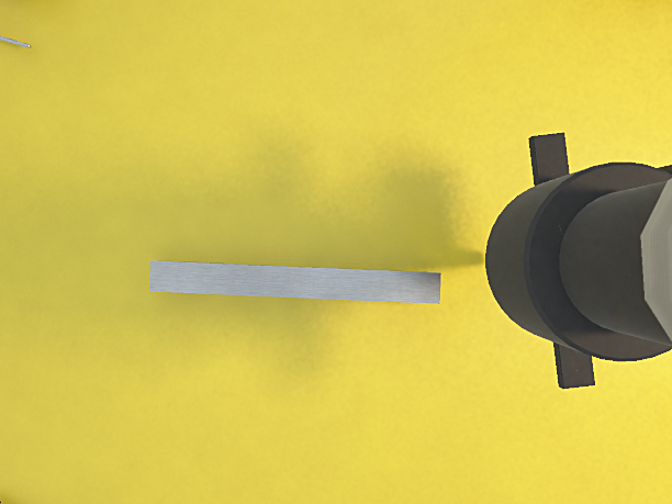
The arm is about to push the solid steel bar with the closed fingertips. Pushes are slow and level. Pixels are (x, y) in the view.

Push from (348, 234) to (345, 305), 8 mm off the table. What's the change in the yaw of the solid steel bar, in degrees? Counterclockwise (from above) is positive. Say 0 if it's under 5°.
-17
